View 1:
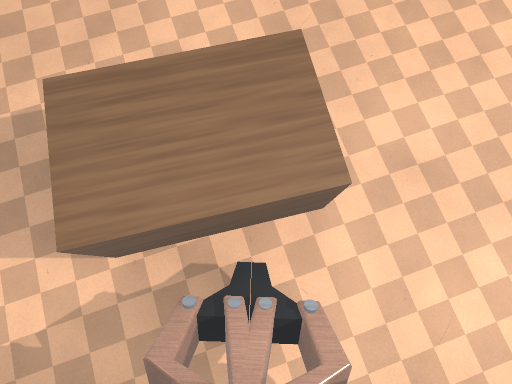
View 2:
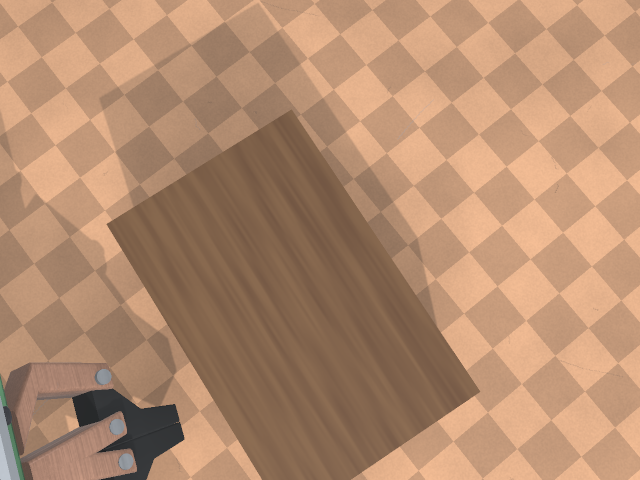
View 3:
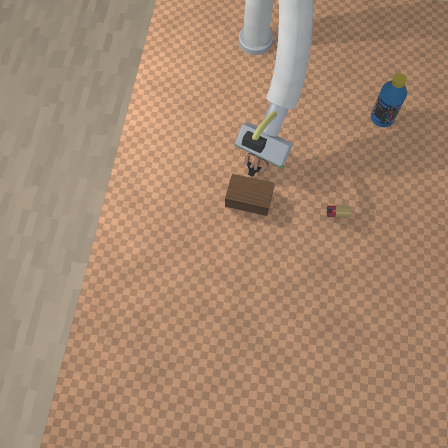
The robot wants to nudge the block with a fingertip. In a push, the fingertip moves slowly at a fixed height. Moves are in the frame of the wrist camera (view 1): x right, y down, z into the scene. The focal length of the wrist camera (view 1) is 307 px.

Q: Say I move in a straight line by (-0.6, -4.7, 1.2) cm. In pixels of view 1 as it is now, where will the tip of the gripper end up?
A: (237, 162)

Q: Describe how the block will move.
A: It slides, and turns counterclockwise by about 15° (seen from above).
